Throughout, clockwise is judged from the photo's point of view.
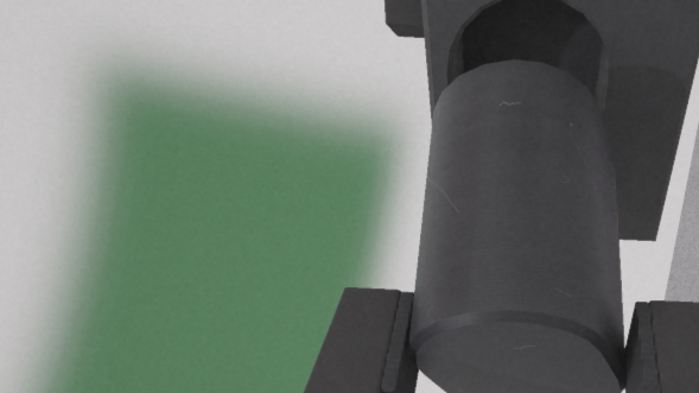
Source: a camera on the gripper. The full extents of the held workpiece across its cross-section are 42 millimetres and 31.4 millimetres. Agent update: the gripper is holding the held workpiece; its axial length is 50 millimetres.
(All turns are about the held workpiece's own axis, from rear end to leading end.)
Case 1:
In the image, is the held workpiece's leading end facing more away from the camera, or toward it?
away

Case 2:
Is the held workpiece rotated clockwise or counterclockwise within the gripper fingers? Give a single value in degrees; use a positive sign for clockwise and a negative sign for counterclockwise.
-21
